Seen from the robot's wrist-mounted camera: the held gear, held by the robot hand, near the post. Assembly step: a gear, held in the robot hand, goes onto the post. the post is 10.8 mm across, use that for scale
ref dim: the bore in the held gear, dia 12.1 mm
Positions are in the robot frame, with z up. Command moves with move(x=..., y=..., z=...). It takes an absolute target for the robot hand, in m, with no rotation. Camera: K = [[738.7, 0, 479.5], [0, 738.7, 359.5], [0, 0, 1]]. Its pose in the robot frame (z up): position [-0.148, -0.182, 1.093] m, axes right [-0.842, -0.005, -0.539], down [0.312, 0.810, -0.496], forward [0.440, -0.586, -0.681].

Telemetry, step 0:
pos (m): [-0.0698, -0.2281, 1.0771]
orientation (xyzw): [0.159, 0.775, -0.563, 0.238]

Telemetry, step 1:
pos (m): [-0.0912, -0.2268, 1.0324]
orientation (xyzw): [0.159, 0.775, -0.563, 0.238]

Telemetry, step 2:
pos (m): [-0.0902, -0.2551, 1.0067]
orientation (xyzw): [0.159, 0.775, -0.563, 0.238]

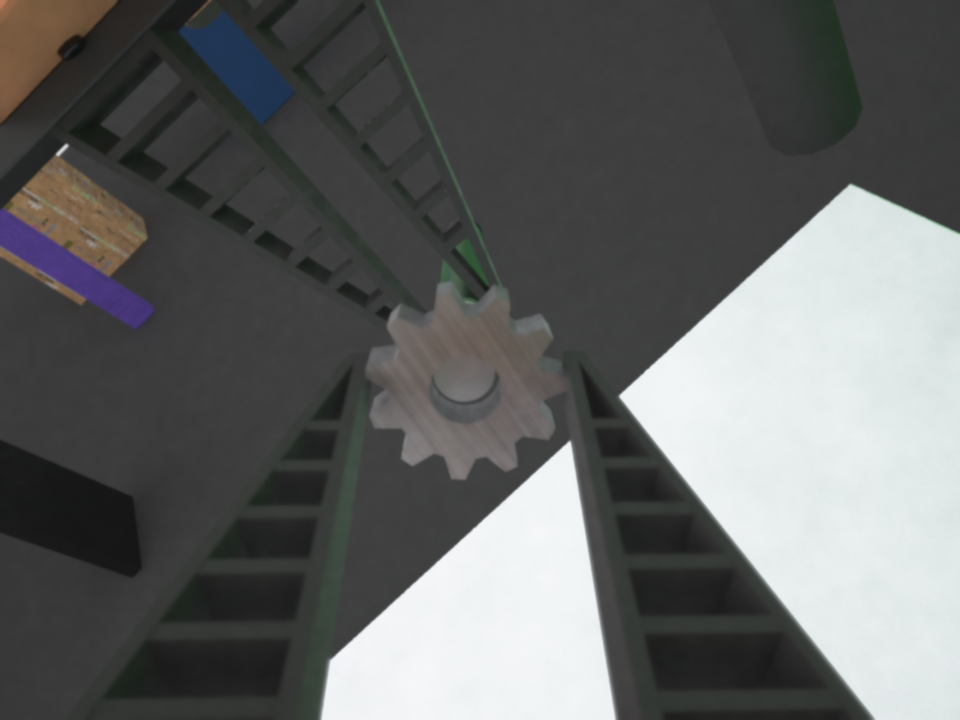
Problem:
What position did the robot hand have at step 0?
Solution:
[-0.0698, -0.2281, 1.0771]
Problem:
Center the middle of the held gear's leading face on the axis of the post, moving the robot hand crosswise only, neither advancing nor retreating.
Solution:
move(x=-0.0900, y=-0.2551, z=1.0068)
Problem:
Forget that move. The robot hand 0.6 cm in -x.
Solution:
move(x=-0.0962, y=-0.2551, z=1.0067)
